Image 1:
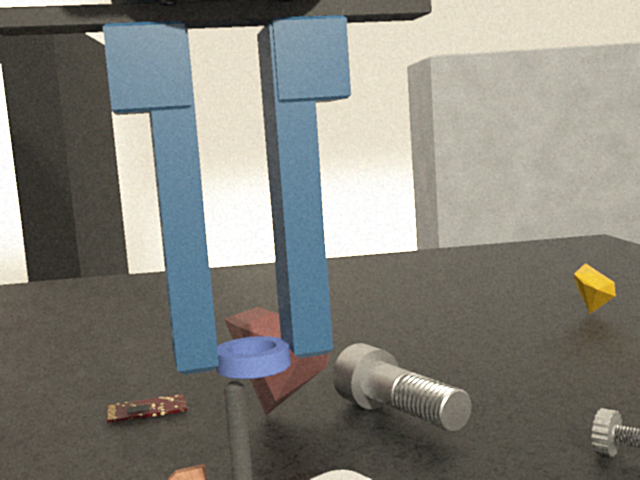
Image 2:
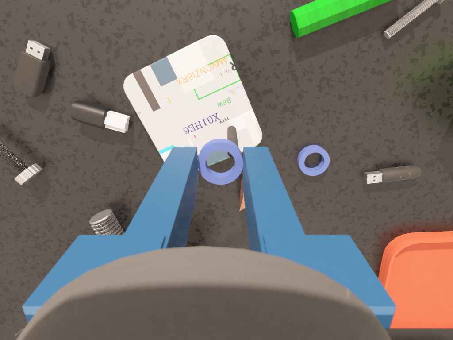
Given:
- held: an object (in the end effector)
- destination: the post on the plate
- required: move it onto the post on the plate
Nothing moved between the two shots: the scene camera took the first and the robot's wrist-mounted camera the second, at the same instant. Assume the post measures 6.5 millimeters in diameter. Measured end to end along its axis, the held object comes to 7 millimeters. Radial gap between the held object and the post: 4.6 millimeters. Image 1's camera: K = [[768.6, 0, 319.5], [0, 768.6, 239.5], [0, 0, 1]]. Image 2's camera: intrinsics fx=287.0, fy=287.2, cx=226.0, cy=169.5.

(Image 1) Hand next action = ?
Move the object 7 mm left. Then guide it straight on.
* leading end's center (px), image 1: (253, 366)
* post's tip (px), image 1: (233, 382)
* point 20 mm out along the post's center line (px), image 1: (228, 321)
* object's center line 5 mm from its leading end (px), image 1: (252, 351)
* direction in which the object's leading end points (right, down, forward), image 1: [0.07, 0.99, 0.15]
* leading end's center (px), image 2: (220, 159)
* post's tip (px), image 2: (233, 153)
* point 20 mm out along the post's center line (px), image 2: (234, 167)
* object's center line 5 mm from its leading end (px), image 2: (220, 162)
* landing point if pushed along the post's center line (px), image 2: (220, 157)
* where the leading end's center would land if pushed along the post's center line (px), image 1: (254, 377)
